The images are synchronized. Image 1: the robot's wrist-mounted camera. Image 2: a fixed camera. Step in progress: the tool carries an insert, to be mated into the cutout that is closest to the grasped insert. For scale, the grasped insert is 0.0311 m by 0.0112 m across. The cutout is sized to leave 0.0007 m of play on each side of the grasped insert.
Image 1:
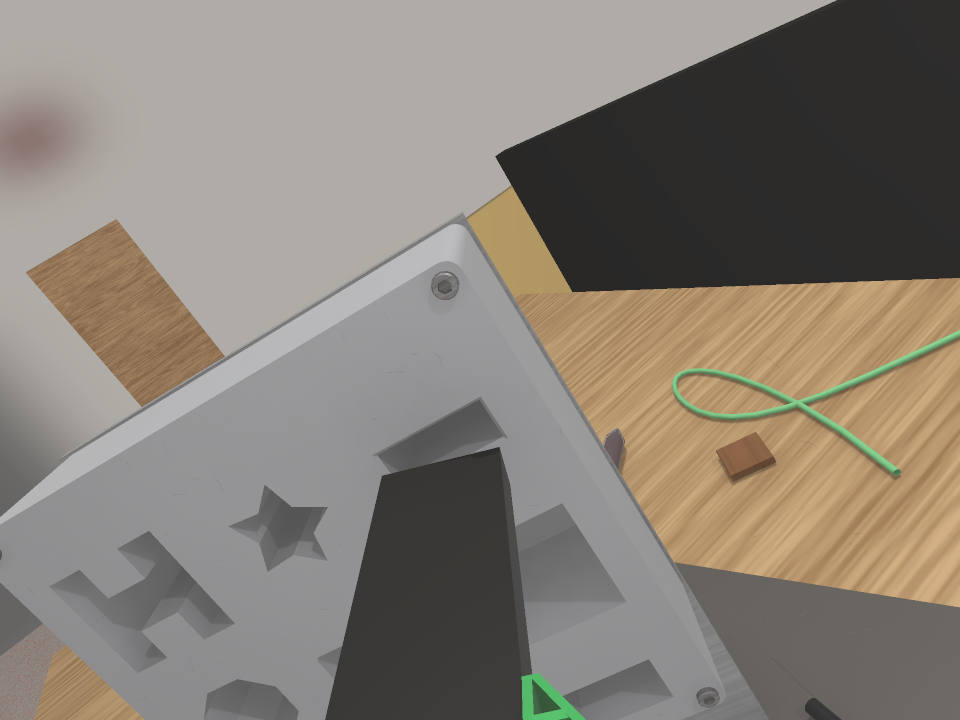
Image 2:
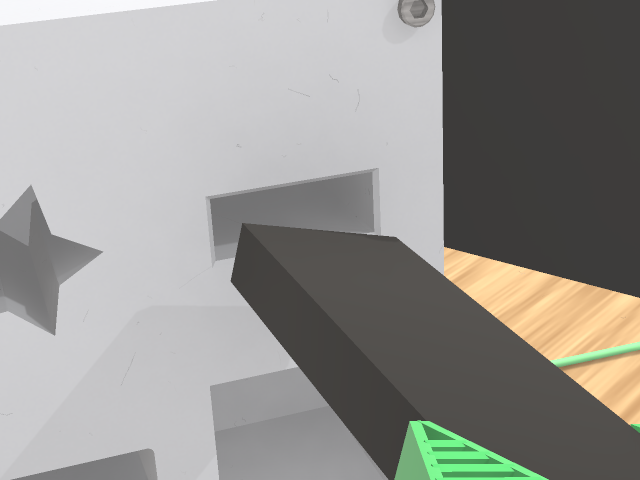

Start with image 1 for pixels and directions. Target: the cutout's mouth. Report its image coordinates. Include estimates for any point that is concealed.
(439, 447)

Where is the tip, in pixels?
(446, 477)

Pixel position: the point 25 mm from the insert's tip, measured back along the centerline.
(443, 534)

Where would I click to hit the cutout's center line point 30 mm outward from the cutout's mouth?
(430, 511)

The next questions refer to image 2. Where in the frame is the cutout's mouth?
(296, 217)

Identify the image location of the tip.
(312, 256)

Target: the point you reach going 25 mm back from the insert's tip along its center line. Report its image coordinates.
(366, 309)

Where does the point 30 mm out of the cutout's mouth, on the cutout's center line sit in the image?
(351, 277)

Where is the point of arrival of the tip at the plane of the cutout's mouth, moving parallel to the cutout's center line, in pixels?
(297, 239)

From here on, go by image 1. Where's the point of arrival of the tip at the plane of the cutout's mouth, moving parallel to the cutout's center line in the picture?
(448, 460)

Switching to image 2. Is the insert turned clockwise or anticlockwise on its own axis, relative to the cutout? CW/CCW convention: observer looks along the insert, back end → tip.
clockwise

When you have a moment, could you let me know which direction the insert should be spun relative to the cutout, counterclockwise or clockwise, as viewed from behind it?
Counterclockwise

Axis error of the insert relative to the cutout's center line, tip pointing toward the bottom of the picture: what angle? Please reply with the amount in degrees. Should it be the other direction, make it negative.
0

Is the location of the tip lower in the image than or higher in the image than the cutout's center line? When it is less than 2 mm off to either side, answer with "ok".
lower

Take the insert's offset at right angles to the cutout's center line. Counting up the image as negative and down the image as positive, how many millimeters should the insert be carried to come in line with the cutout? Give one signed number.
-4 mm

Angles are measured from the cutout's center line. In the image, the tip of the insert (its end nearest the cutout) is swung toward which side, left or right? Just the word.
left

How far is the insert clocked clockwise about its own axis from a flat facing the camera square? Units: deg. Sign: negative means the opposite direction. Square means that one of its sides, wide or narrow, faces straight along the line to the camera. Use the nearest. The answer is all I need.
-36

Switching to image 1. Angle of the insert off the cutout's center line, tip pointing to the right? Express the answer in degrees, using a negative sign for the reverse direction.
-2

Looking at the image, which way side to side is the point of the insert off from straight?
Left
